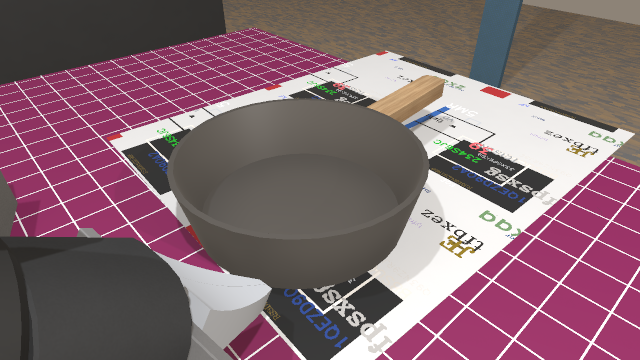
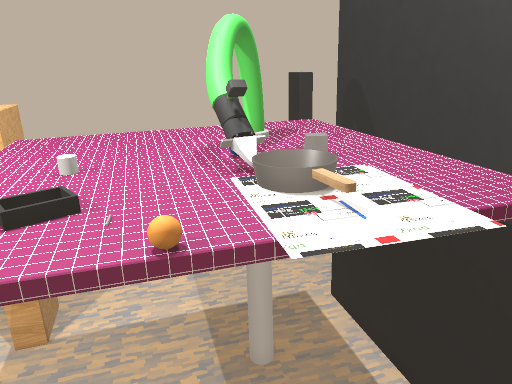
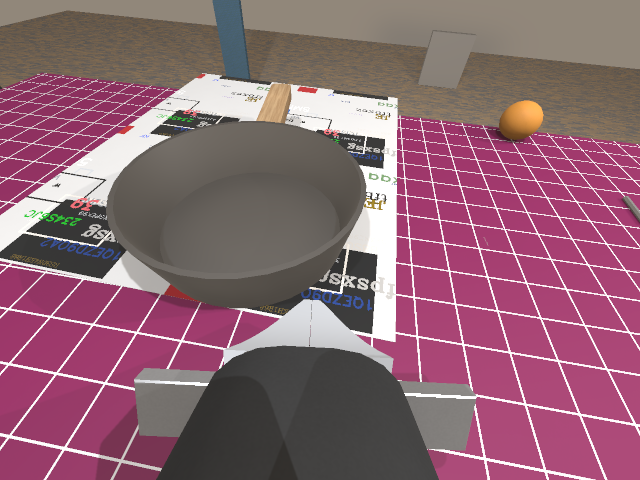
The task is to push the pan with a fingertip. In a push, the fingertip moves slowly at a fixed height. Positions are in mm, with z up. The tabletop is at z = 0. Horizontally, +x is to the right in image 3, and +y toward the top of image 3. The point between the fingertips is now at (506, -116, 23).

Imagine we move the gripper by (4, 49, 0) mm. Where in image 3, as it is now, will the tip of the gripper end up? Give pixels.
(318, 242)

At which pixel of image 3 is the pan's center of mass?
(253, 206)

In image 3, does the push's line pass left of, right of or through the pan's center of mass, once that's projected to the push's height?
Right of it

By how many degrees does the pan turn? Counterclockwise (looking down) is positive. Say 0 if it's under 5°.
12
